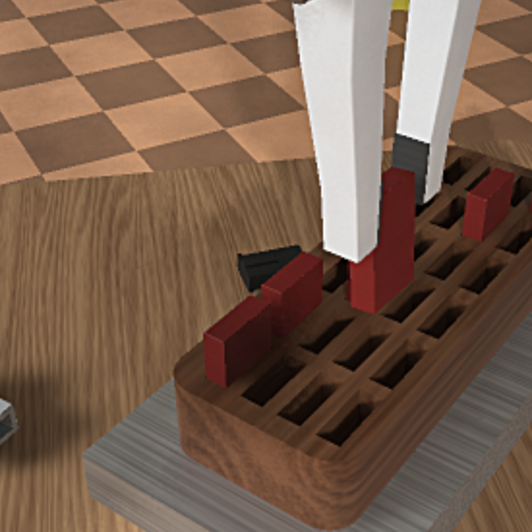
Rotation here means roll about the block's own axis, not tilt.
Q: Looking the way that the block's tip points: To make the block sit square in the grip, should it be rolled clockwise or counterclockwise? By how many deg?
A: Clockwise, 0.2 deg
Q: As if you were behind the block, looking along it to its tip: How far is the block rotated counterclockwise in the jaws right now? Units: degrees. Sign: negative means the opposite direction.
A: 0.2
